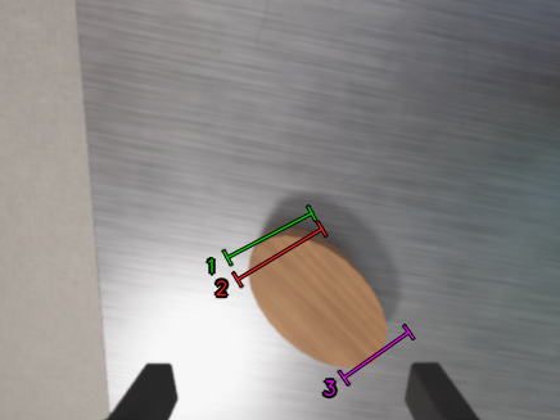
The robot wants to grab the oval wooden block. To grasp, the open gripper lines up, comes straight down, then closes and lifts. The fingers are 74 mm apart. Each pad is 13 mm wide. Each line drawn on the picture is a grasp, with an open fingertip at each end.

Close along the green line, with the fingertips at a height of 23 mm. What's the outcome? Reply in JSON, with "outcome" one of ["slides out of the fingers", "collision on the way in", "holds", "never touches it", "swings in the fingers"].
{"outcome": "slides out of the fingers"}
